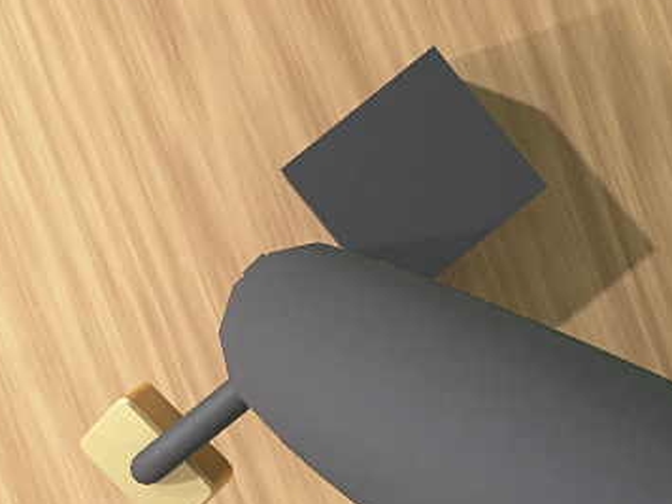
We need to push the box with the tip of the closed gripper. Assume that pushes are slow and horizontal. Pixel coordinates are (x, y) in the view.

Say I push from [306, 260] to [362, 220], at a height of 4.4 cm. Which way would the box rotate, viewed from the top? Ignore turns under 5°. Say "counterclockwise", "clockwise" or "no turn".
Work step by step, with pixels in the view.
In the view, it goes mostly right.
The center of mass is at [412, 183]. Projected to the push's height, it's at [413, 179].
The push's line passes through the center of mass.
Pushing right, through the center of mass, slides it with almost no turn.
Answer: no turn
